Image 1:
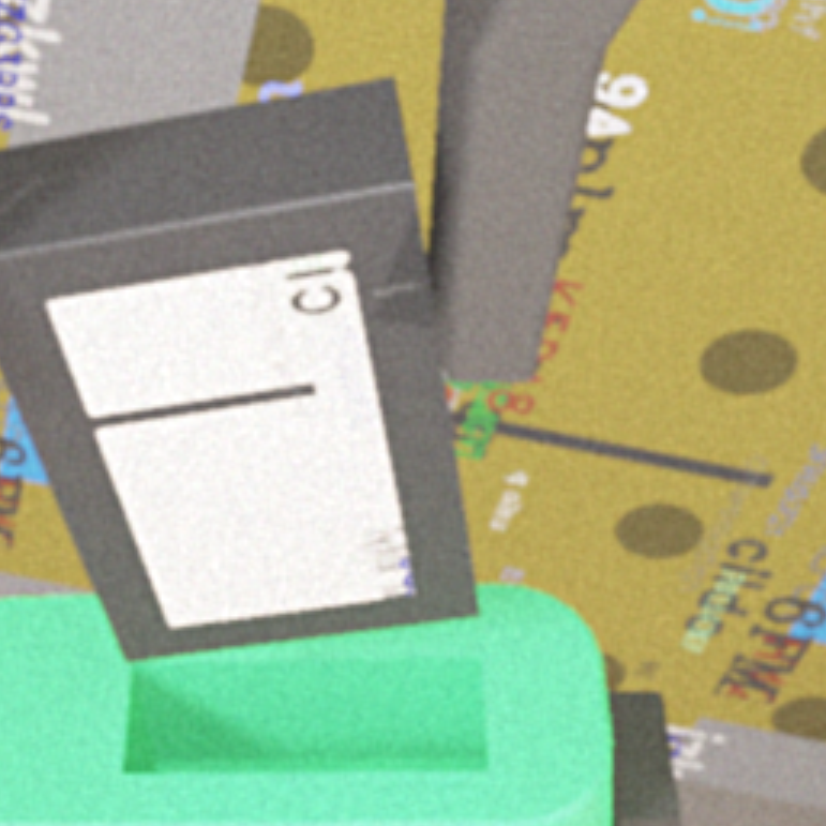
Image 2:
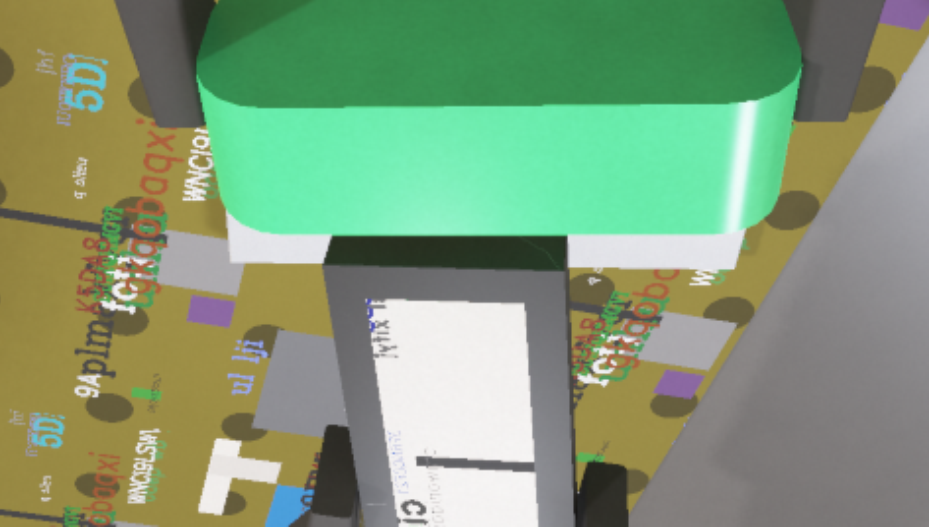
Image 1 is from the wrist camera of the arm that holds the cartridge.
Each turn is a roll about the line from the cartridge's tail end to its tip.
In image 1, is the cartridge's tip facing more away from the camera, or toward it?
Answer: away

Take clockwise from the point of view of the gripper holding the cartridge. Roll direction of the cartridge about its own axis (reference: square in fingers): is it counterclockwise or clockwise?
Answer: counterclockwise
